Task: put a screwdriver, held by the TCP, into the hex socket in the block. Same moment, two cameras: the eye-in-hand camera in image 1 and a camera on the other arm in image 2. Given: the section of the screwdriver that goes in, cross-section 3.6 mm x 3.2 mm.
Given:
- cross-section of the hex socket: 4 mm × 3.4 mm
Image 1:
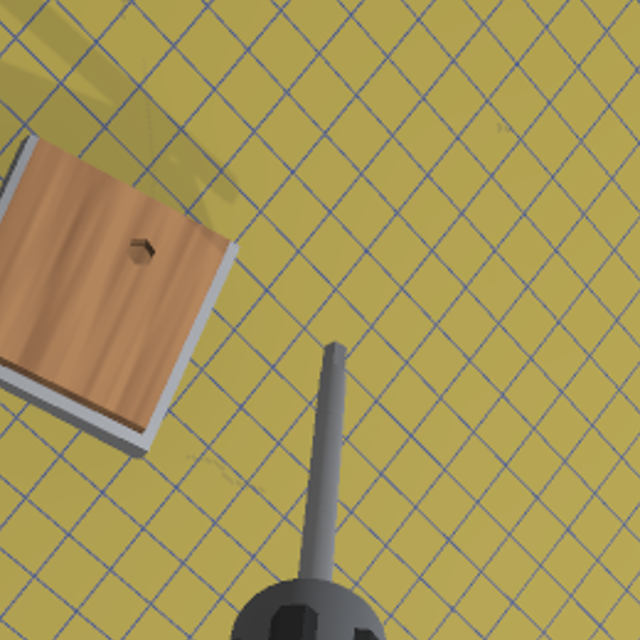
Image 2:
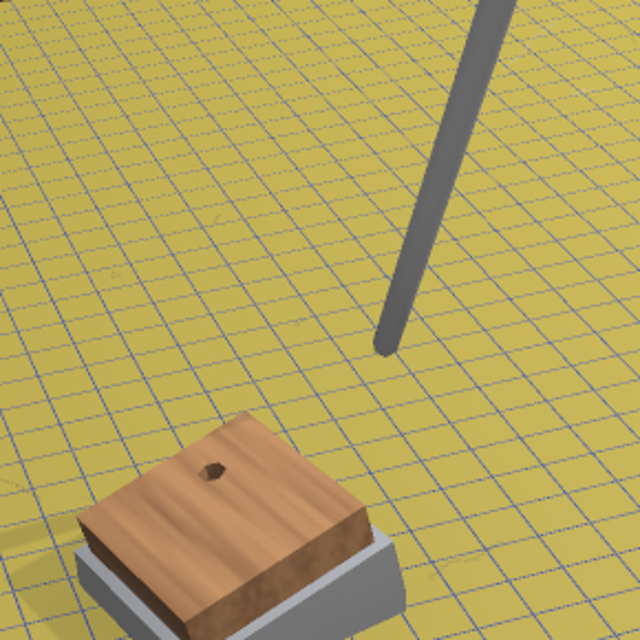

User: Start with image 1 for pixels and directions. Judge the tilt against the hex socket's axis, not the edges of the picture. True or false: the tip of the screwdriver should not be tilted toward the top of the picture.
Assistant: True
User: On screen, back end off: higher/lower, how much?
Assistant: Lower, 29°
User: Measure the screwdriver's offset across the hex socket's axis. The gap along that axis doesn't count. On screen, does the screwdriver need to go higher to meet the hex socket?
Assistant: Yes
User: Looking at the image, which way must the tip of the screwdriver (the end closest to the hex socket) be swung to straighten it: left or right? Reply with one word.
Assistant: left
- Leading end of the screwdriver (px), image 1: (335,352)
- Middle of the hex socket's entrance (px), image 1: (141,251)
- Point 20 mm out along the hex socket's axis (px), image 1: (156,214)
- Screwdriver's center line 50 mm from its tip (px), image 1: (322,496)
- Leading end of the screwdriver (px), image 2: (384,346)
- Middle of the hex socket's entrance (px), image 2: (212,471)
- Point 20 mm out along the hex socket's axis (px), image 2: (171,352)
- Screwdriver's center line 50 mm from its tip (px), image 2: (457,125)
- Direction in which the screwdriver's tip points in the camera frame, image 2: [-0.08, 0.25, 0.96]
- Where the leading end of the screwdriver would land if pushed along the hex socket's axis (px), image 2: (388,364)
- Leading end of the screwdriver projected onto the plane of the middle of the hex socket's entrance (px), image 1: (330,356)
